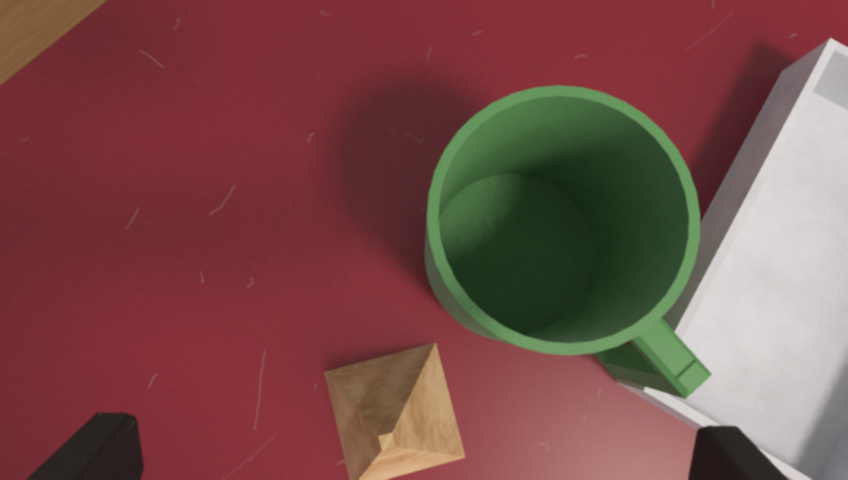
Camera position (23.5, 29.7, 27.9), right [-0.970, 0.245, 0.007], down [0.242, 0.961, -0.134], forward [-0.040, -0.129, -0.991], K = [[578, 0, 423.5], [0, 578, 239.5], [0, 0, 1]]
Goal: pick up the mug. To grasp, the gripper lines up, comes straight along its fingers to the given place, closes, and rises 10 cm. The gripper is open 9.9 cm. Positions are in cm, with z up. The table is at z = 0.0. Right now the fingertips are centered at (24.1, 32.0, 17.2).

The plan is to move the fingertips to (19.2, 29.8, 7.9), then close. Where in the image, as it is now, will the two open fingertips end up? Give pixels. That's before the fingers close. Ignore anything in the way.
(397, 285) and (683, 292)

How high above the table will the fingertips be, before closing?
7.9 cm

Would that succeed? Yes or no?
Yes

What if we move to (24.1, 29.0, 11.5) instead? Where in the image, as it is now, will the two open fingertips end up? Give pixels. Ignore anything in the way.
(217, 293) and (566, 301)

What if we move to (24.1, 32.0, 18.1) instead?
(113, 455) and (718, 468)

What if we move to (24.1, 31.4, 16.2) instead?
(159, 403) and (660, 413)
